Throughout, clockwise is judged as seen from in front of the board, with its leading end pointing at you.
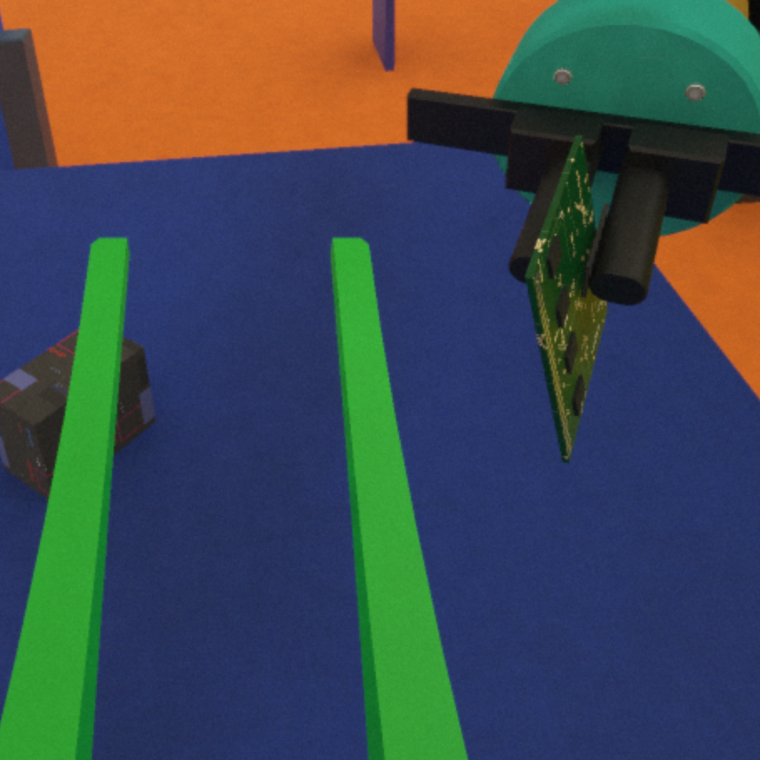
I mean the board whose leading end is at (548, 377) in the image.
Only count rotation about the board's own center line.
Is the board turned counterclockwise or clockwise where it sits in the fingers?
counterclockwise
